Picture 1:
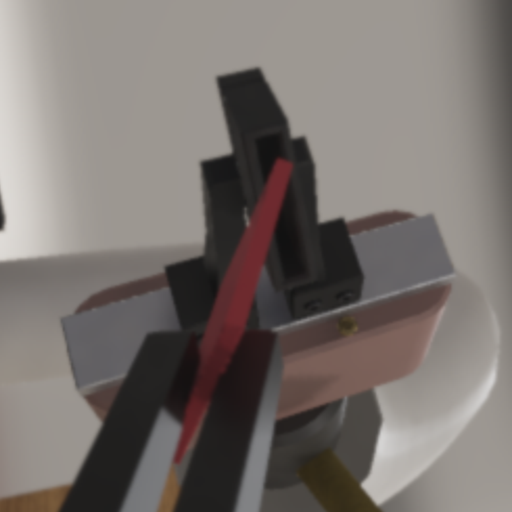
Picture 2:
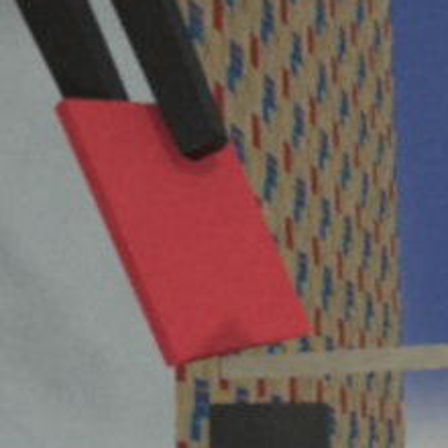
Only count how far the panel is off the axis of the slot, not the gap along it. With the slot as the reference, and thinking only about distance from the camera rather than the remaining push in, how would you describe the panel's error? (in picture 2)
Further from the camera than the target
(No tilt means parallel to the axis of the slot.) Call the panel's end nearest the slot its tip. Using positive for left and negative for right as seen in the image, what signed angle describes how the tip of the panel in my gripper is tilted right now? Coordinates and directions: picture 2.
-22.4°
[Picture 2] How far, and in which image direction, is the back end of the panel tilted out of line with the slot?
22.4° to the left
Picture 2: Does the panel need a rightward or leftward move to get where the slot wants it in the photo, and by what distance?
Rightward, 4.1 mm
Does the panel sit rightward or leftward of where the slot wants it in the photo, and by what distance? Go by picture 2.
Leftward, 4.1 mm
